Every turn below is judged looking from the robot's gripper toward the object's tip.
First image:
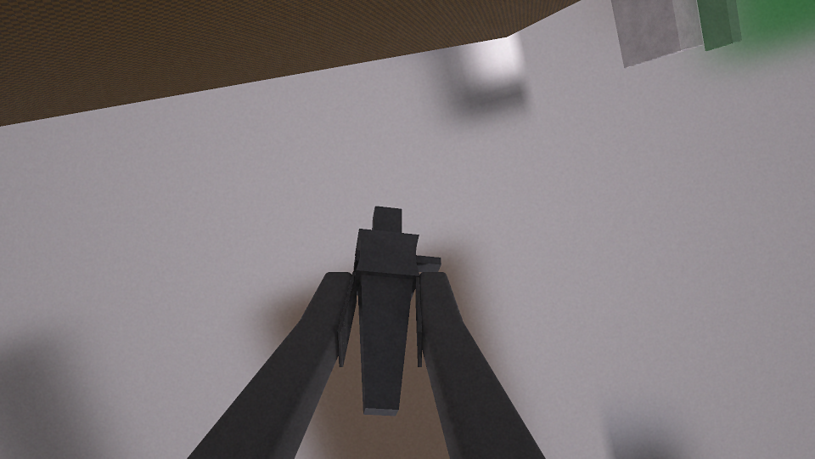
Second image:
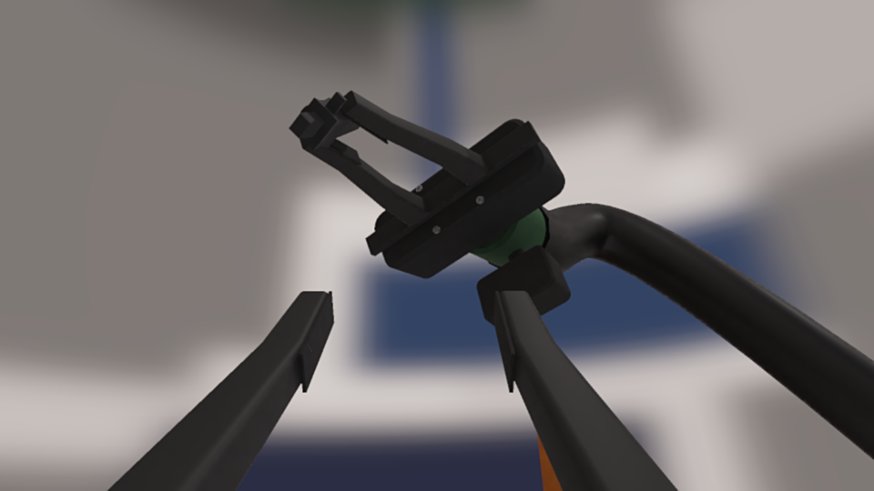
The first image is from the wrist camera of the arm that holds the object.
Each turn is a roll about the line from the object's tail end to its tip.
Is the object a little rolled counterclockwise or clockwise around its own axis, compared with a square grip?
Clockwise
